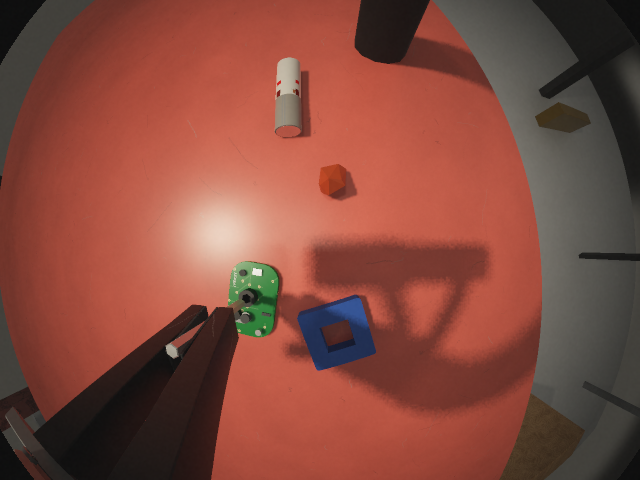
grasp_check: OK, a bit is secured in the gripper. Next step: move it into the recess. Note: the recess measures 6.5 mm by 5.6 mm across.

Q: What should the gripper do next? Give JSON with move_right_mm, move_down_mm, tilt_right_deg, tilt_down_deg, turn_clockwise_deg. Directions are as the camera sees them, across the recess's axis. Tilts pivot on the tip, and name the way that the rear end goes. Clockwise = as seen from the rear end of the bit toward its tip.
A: {"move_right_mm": 0.1, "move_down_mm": -0.3, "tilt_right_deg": 0, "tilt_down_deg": 0, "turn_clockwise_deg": 9}

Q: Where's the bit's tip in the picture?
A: (240, 303)

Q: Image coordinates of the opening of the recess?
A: (246, 298)

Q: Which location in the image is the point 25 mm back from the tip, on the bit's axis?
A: (223, 314)

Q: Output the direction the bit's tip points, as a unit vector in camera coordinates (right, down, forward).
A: [-0.02, 0.00, 1.00]

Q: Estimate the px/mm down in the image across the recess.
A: 1.5

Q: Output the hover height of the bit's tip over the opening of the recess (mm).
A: 11

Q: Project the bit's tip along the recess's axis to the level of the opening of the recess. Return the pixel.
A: (246, 299)

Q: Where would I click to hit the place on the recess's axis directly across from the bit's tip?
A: (240, 302)

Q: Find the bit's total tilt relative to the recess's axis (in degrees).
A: 0
